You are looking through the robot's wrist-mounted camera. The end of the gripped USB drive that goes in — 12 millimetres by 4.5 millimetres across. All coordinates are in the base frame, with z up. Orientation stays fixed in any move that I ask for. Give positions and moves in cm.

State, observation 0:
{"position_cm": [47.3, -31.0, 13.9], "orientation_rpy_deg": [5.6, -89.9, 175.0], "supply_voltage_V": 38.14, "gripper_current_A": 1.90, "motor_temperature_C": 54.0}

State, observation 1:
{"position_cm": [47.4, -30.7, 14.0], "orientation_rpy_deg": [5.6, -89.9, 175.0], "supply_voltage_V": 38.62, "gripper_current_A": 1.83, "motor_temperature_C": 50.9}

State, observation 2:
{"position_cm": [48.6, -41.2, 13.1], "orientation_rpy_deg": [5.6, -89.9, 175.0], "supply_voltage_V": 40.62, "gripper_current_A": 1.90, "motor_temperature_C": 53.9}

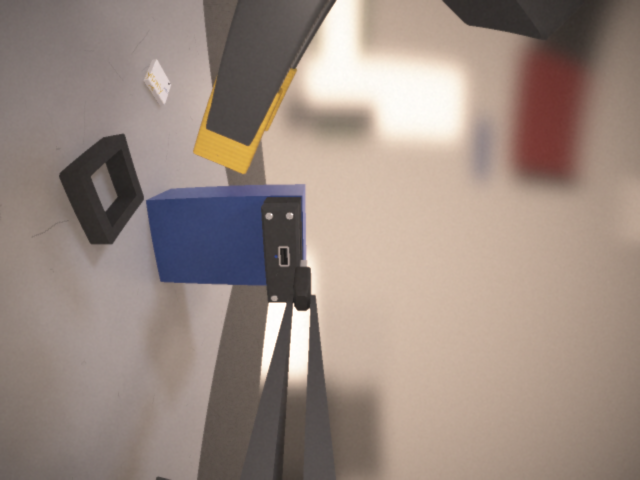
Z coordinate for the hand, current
13.1 cm
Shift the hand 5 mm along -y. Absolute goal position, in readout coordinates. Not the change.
[48.6, -41.7, 13.1]
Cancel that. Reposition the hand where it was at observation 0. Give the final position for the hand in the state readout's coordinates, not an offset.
[47.3, -31.0, 13.9]
